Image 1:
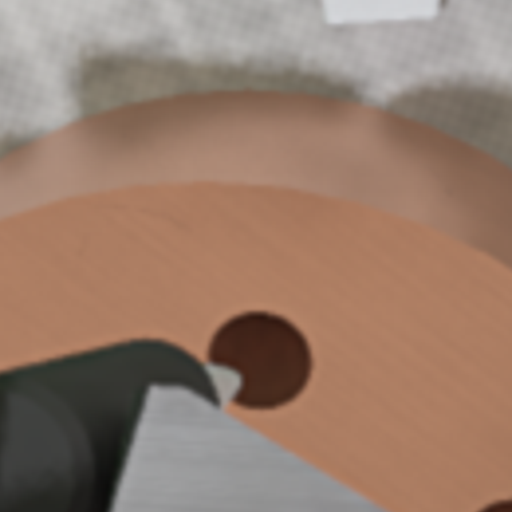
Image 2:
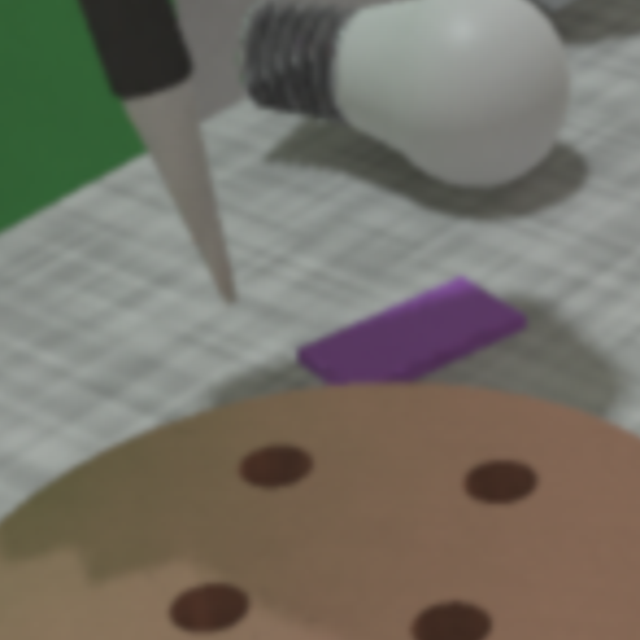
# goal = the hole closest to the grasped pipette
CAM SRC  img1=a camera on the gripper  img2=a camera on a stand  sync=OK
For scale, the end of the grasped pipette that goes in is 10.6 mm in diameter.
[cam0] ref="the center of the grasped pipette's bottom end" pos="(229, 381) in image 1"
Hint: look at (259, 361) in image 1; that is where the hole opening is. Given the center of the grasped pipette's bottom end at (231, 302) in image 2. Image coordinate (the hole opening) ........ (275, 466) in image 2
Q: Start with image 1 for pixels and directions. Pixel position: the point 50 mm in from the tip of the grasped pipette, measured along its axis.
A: (96, 433)

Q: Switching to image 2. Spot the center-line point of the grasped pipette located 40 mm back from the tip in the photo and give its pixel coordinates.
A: (138, 40)

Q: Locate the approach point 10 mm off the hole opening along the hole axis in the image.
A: (267, 412)

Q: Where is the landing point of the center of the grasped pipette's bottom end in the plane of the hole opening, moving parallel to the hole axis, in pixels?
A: (255, 443)

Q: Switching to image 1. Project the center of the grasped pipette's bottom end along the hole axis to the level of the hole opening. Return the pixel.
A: (254, 296)

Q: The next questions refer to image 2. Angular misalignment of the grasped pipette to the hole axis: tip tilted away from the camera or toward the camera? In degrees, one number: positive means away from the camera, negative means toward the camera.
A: -15

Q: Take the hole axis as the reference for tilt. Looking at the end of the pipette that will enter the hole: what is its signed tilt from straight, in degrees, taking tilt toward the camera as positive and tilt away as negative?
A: 15°

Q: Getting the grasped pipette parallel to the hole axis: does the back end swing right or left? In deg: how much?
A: right, 10 degrees

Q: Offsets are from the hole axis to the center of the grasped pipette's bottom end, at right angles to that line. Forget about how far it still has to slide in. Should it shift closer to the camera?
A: Yes

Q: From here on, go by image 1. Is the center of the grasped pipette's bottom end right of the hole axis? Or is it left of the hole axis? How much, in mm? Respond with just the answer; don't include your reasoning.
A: left, 2 mm

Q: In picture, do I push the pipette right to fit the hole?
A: Yes
